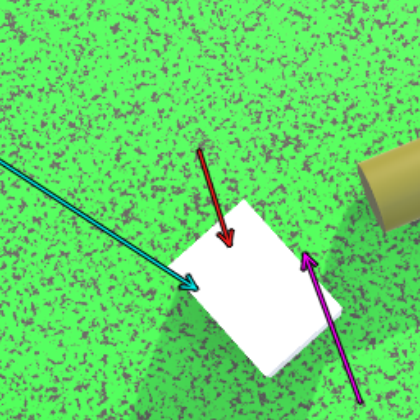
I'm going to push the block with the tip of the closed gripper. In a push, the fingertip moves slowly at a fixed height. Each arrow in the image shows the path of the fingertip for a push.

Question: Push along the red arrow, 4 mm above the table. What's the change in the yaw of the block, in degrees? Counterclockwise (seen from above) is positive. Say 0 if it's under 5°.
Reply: 0
